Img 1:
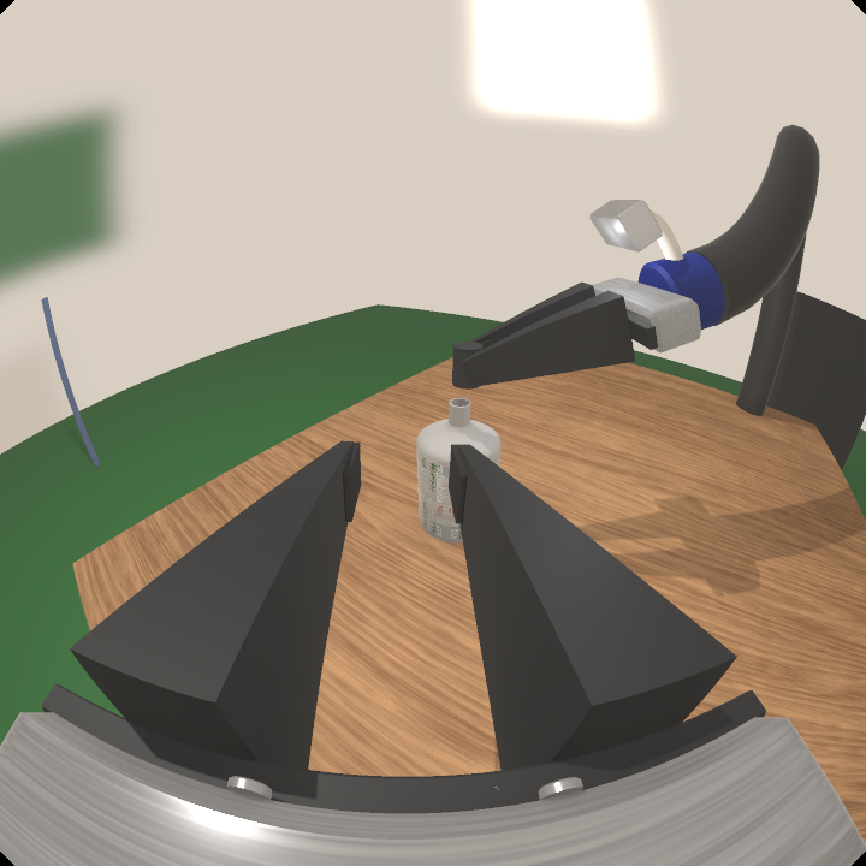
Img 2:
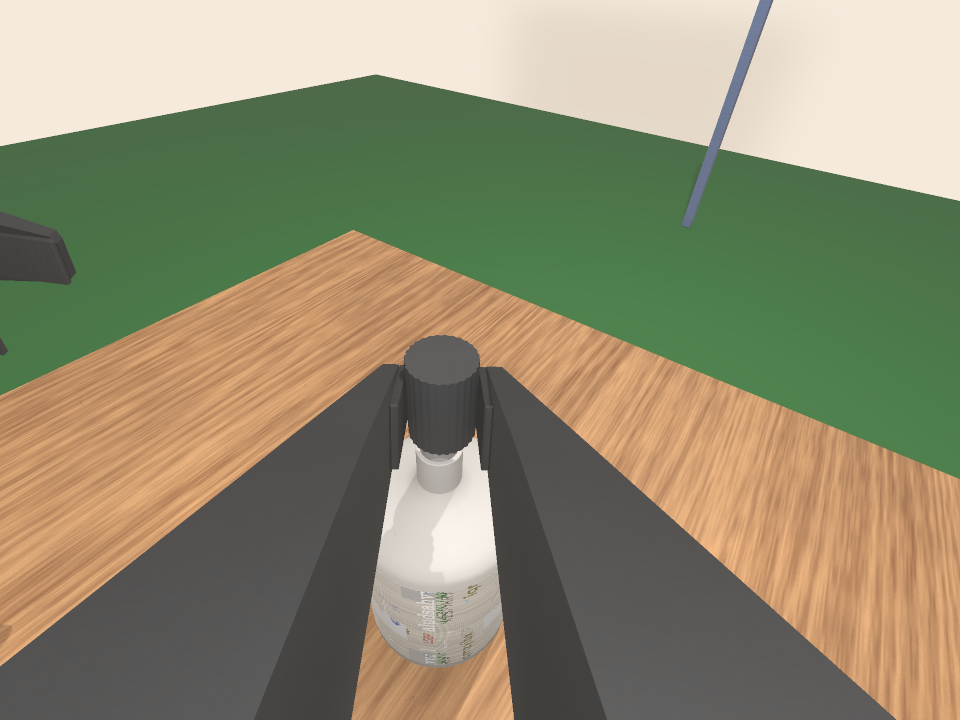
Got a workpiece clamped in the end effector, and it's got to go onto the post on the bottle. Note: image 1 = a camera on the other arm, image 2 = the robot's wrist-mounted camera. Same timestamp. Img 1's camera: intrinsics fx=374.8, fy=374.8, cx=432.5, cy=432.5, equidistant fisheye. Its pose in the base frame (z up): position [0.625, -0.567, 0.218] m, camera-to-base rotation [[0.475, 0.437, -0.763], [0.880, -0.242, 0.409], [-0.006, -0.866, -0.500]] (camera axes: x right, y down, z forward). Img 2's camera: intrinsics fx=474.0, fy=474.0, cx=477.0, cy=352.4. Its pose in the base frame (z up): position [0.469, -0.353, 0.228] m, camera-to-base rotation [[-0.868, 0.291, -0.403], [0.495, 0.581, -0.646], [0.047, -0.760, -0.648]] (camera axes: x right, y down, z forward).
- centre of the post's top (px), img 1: (460, 402)
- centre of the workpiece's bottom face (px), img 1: (466, 383)
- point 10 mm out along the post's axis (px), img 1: (460, 389)
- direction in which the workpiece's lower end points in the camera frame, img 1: [0.01, 0.87, 0.50]
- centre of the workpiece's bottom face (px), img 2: (442, 428)
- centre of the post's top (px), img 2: (439, 445)
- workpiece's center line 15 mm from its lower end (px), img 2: (442, 392)
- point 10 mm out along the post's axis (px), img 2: (439, 425)
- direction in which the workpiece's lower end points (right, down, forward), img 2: [-0.05, 0.76, 0.65]
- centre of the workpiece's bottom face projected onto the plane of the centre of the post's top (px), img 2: (442, 456)
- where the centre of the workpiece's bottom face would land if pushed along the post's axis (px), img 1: (466, 401)
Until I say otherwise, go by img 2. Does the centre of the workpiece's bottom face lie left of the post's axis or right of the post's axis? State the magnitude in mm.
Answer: 0.9 mm right
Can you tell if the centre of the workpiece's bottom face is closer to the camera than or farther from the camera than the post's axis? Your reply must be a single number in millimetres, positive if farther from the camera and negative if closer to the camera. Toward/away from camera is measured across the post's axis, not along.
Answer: -4.3
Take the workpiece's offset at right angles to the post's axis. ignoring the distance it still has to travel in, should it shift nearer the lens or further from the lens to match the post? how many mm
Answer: further from the lens, 4.3 mm
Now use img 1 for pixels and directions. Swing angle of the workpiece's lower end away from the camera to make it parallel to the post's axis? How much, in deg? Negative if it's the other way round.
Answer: 0
